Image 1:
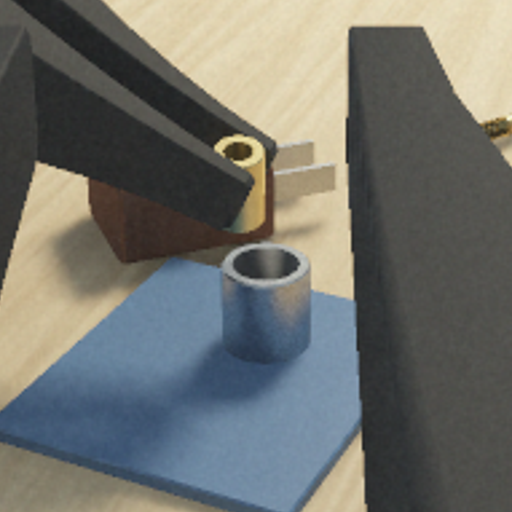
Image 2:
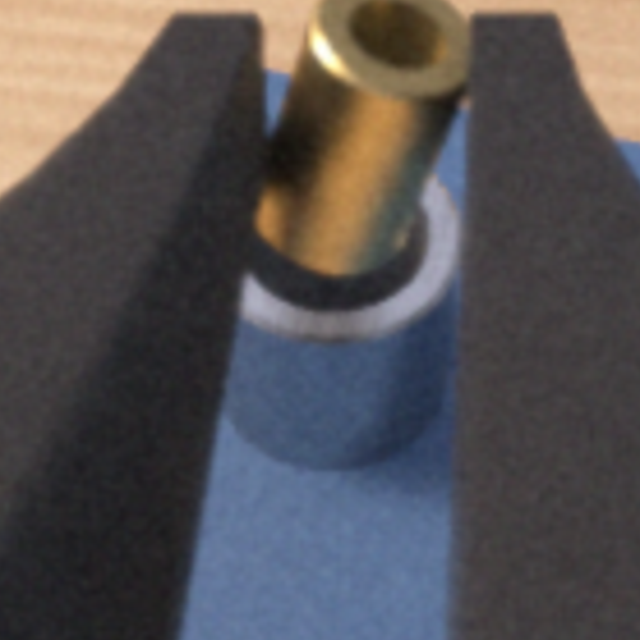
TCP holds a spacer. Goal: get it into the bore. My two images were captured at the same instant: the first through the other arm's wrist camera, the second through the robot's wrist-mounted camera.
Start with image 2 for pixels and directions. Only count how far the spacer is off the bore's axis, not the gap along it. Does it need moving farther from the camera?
Yes.

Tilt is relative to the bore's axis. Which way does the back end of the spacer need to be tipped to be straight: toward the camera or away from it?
The back end needs to be tipped toward the camera.

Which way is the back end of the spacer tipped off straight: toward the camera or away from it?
The back end is tipped away from the camera.

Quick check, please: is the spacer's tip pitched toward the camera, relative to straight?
Yes

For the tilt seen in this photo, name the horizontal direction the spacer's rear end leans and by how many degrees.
Right, 13°

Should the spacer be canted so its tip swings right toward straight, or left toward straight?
Right
